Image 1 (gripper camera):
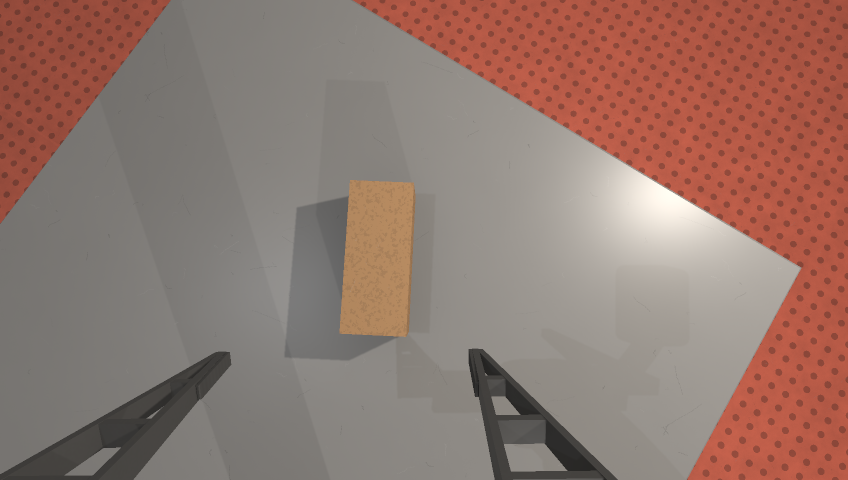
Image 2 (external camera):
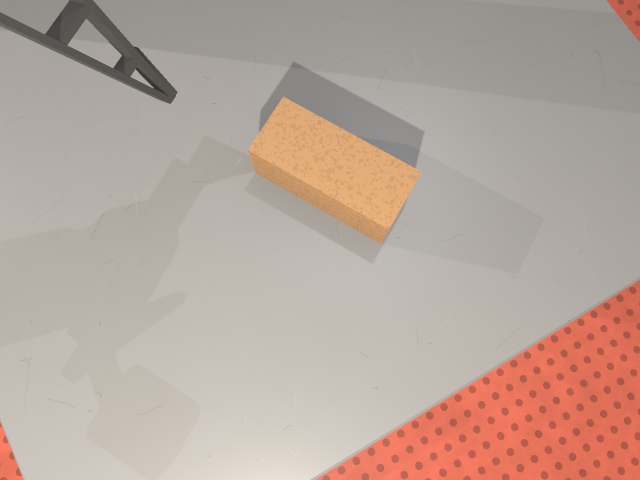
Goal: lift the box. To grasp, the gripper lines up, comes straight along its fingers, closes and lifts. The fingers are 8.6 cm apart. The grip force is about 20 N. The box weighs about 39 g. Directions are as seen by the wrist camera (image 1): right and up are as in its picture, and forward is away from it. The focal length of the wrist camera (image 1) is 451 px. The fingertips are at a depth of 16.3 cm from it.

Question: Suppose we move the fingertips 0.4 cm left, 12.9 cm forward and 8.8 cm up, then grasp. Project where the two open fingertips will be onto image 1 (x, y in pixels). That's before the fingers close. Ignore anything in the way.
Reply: (310, 170) and (443, 168)

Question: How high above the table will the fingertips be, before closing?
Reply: 3.7 cm

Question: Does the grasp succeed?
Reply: No.

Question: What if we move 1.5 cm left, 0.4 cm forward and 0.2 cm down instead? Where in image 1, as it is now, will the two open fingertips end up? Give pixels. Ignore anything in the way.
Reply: (195, 361) and (427, 358)

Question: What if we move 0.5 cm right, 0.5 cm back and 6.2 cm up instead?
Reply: (238, 186) and (482, 183)

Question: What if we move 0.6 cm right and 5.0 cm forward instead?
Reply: (288, 330) and (470, 328)

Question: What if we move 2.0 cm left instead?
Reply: (175, 358) and (412, 355)
